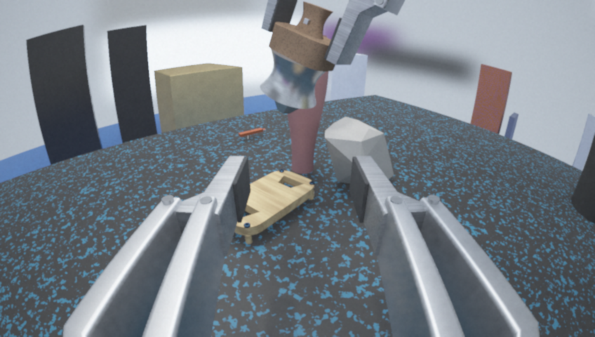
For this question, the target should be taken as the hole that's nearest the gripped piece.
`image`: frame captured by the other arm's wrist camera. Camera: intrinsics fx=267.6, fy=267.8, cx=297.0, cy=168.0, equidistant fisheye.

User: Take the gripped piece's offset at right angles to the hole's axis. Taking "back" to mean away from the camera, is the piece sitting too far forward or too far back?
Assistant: too far forward
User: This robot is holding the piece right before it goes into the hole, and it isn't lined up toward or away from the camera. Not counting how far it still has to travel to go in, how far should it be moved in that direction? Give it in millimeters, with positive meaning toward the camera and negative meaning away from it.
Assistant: -7.2 mm
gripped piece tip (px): [282, 111]
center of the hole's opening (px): [289, 182]
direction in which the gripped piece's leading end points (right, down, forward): [-0.30, 0.74, 0.60]
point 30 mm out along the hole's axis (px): [289, 152]
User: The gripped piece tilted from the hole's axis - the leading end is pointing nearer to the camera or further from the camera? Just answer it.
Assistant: further
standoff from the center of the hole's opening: 69.5 mm
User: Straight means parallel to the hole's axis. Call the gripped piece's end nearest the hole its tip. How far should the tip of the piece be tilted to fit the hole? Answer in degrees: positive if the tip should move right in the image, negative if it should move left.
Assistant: +15.6°
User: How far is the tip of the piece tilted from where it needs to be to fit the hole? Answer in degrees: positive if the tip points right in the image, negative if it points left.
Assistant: -15.6°
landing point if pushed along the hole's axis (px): [282, 186]
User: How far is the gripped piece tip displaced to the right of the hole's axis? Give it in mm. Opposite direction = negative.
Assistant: -6.0
